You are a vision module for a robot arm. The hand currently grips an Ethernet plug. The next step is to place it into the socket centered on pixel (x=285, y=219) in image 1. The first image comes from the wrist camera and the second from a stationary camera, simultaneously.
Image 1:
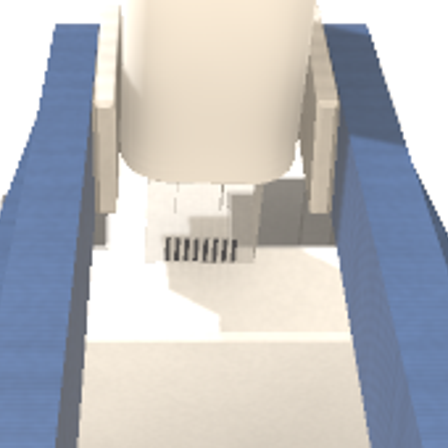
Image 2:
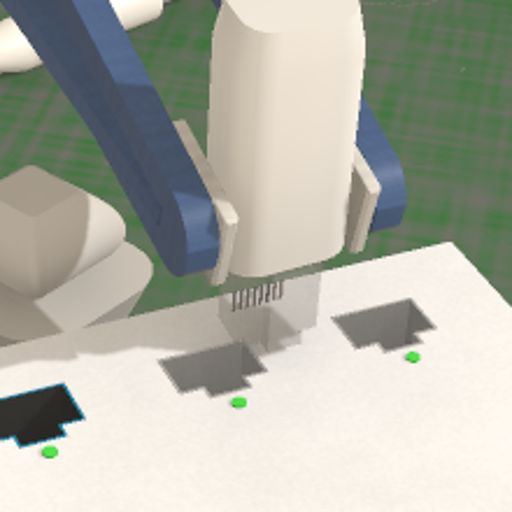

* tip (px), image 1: (198, 240)
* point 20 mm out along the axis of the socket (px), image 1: (297, 99)
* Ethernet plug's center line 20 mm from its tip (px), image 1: (209, 102)
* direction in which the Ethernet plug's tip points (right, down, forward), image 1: [-0.05, 0.82, 0.58]
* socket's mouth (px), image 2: (212, 366)
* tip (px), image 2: (266, 322)
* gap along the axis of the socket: 0.0017 m
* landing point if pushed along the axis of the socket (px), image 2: (266, 333)
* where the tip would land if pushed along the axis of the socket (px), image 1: (198, 249)

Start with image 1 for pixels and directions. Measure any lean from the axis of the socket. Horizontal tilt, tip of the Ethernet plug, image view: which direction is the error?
Left

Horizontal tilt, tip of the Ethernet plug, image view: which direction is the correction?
Right

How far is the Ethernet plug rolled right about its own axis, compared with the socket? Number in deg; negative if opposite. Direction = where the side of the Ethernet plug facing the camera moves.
0

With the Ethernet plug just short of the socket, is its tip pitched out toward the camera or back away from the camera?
Out toward the camera

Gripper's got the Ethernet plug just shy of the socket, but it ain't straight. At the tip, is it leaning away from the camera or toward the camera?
Toward

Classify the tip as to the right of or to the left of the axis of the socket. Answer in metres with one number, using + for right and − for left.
-0.0093

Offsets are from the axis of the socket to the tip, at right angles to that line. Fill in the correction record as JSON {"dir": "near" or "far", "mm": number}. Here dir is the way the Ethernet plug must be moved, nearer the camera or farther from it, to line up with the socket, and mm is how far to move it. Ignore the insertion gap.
{"dir": "far", "mm": 4.9}

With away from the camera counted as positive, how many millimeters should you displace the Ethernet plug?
4.9 mm
